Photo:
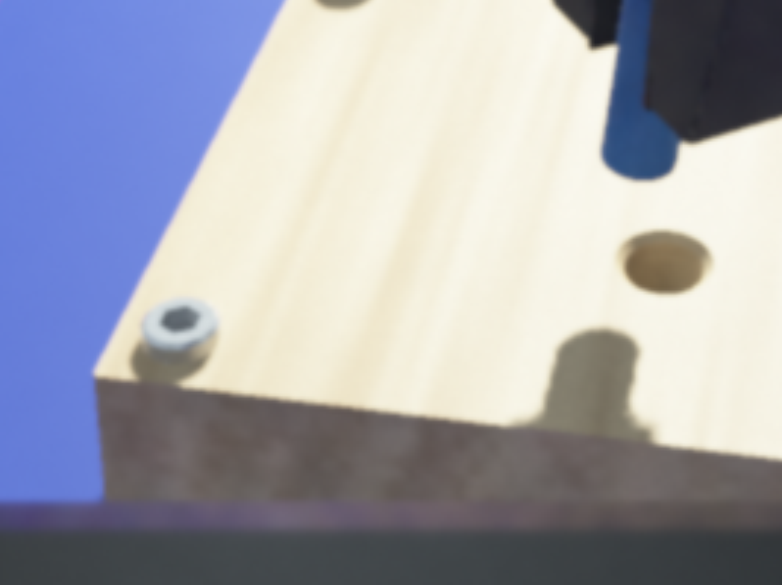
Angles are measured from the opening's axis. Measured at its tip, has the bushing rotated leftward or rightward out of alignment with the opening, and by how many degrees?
Leftward, 5°
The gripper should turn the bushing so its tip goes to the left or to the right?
So the tip goes to the right.
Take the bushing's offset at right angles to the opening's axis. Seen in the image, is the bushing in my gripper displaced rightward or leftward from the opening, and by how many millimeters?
Leftward, 3.0 mm
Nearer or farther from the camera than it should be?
farther
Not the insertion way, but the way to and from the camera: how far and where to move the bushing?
2.8 mm closer to the camera
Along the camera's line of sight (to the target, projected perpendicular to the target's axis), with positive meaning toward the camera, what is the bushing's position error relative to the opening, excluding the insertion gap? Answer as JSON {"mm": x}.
{"mm": -2.8}
